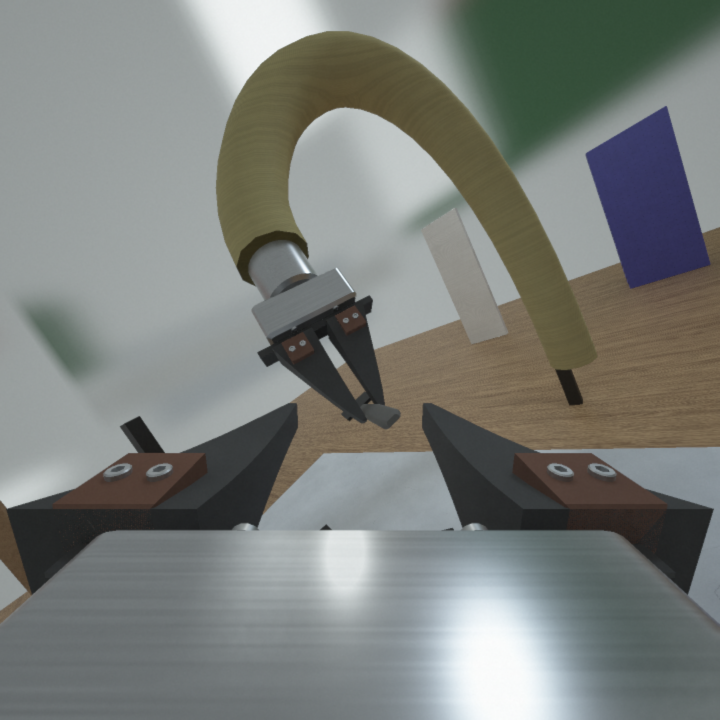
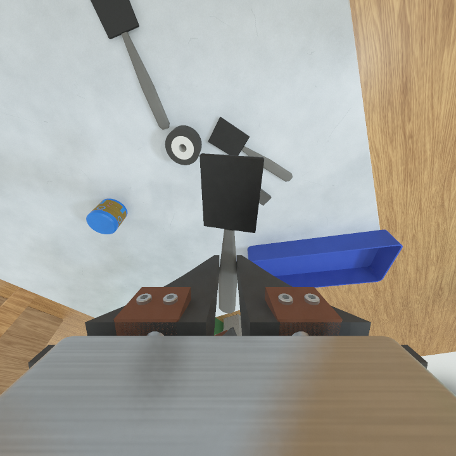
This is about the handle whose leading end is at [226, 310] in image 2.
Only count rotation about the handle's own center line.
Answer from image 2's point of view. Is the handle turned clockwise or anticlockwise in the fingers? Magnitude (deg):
13 degrees clockwise
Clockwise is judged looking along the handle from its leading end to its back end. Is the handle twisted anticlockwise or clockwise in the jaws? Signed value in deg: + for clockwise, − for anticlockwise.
-13
